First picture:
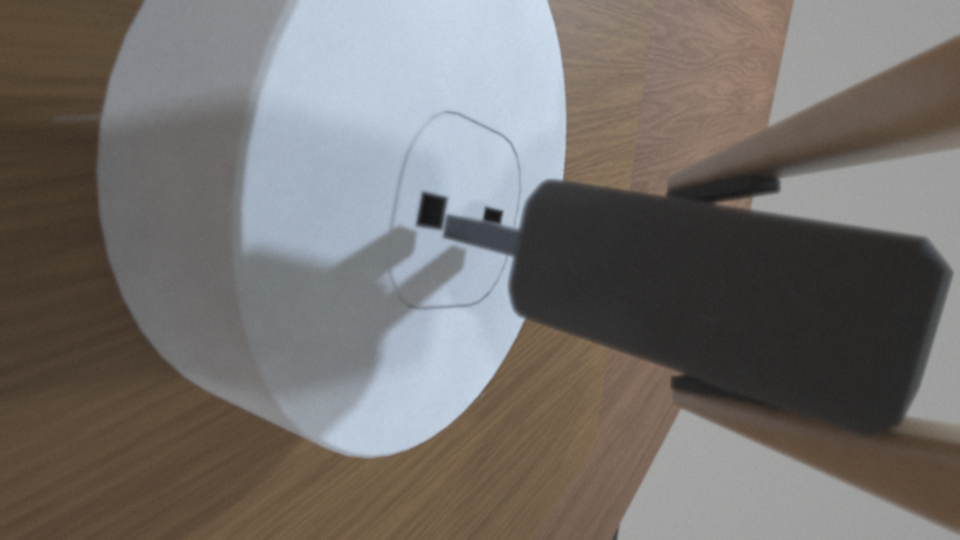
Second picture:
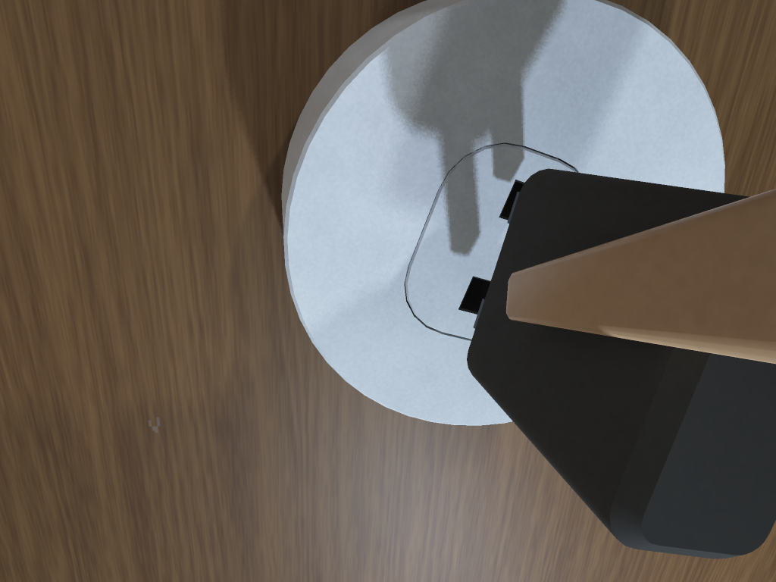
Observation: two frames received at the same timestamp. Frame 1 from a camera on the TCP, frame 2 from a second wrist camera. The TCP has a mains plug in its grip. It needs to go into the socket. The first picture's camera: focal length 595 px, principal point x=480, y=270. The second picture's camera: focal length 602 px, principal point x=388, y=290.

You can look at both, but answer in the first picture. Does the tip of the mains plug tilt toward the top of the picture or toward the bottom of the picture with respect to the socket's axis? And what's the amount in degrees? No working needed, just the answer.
Up, 1 deg

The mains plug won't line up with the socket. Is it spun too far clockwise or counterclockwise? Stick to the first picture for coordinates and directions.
It's spun 2° too far counterclockwise.

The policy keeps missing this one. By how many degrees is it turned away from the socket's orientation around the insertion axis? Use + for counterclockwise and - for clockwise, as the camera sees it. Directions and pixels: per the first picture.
2°
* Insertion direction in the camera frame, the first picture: [-0.86, -0.21, 0.47]
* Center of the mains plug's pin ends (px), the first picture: x=495, y=232

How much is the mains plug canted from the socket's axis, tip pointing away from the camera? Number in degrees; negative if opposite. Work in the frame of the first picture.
+11

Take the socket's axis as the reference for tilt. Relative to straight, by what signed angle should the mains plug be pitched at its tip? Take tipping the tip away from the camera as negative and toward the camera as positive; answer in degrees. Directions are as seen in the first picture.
+11°
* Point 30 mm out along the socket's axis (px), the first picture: x=619, y=248
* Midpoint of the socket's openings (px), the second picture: x=498, y=251
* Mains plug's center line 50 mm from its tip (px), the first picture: x=789, y=303
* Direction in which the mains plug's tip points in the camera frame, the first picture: [-0.75, -0.23, 0.62]
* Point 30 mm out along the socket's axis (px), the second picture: x=558, y=317
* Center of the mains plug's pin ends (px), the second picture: x=502, y=262

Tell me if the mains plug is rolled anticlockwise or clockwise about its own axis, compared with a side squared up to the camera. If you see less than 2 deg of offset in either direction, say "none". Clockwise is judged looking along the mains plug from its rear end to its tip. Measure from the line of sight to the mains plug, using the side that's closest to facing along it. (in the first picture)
Anticlockwise
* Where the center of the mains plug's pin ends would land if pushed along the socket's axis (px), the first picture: x=463, y=225
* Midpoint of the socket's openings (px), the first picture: x=464, y=217
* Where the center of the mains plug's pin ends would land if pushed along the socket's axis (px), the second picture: x=491, y=250

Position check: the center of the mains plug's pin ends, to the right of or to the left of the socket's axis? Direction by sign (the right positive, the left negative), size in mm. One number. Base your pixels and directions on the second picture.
-1.5

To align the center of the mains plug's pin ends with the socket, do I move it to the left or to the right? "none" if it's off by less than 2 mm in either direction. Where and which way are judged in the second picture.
none

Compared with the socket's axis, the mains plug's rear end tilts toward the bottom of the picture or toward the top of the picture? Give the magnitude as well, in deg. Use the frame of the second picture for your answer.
Up, 10 deg

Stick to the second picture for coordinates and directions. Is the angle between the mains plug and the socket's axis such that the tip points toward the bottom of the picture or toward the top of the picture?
Down
